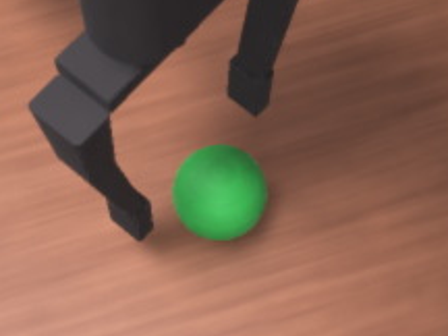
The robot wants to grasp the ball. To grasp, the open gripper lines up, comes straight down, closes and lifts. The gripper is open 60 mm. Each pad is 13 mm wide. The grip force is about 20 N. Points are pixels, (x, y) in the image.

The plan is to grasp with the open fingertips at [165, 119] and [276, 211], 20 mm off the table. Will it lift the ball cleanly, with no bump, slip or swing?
Yes
